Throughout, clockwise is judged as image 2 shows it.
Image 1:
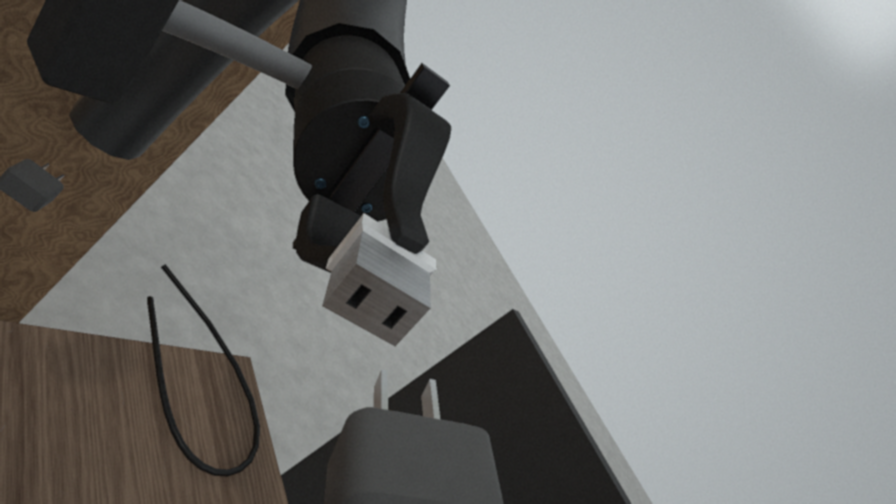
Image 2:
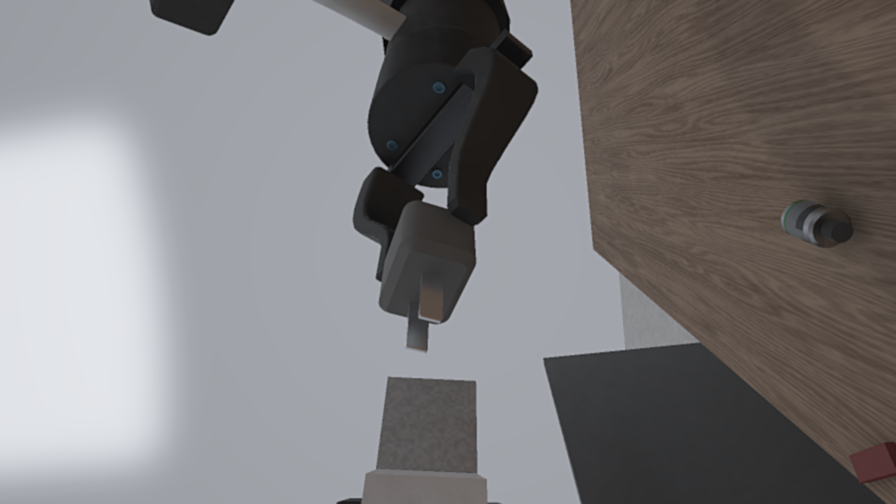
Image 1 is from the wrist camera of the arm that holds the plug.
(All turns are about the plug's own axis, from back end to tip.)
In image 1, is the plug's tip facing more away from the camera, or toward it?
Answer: Away
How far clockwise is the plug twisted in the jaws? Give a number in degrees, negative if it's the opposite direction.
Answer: -18
